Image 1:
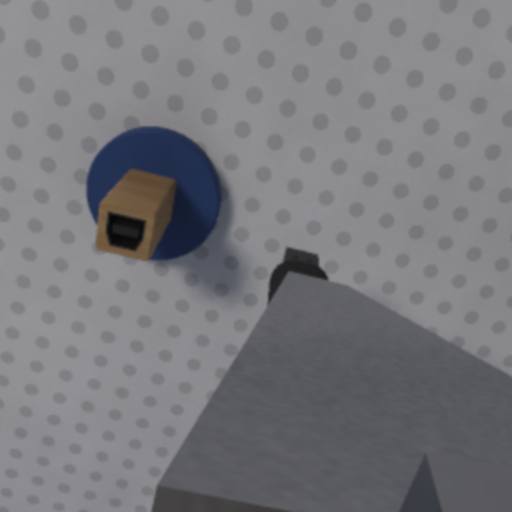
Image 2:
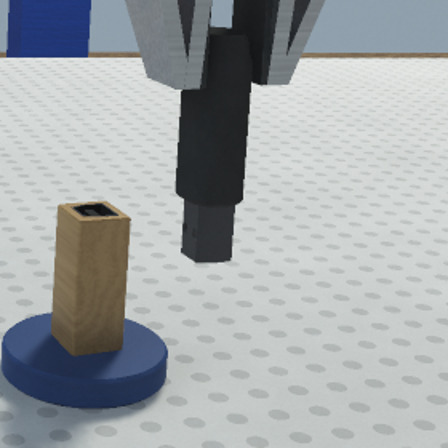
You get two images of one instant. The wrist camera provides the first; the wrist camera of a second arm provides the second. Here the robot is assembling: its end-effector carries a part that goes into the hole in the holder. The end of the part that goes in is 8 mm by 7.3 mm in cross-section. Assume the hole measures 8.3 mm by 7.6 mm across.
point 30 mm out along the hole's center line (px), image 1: (91, 281)
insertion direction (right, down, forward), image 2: [-0.05, 0.98, 0.18]
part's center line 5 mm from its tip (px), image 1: (298, 271)
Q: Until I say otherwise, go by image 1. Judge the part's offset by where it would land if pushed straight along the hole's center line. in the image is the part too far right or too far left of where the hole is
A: too far right
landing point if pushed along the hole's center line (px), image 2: (202, 275)
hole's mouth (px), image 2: (93, 210)
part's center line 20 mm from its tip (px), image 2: (211, 157)
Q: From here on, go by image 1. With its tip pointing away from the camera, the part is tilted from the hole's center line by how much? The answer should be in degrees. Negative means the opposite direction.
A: -0.5
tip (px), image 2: (204, 256)
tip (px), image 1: (298, 263)
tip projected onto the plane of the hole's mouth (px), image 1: (298, 258)
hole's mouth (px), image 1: (124, 232)
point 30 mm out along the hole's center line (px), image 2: (101, 82)
